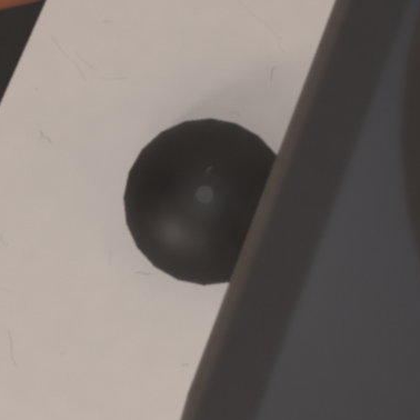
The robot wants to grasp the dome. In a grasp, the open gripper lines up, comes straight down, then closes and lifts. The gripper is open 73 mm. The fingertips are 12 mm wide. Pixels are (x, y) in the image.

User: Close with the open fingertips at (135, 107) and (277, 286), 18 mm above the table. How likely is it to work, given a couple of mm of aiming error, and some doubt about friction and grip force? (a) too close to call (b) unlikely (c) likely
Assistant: b
